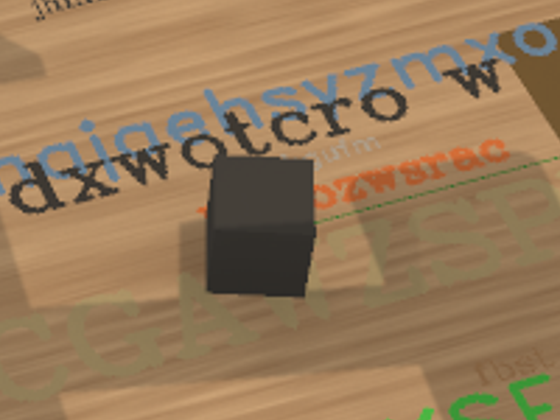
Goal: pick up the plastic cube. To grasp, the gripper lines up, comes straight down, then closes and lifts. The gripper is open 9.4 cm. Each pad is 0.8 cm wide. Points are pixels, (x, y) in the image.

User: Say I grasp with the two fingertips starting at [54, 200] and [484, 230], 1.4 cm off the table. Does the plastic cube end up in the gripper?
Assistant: Yes.
